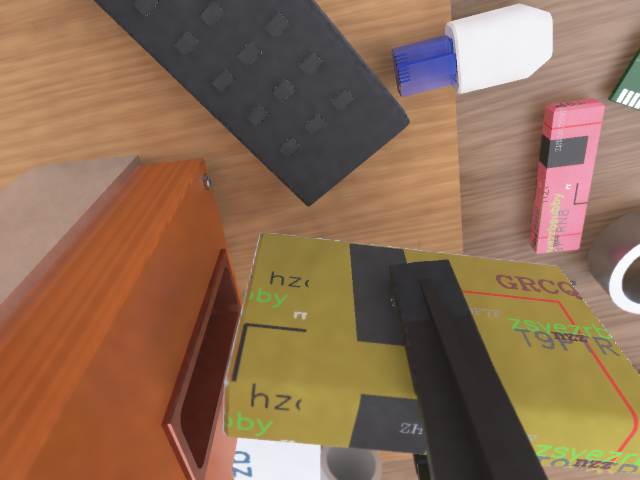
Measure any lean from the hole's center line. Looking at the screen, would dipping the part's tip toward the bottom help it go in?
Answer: Yes
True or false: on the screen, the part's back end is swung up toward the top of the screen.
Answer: False
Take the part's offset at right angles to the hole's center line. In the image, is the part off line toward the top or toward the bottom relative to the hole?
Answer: Toward the top
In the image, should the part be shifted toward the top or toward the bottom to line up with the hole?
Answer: Toward the bottom
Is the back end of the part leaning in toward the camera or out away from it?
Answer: away
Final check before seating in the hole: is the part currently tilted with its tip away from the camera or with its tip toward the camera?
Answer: It is tilted with its tip 9° toward the camera.
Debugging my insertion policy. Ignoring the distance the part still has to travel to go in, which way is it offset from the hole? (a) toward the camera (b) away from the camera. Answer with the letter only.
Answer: a
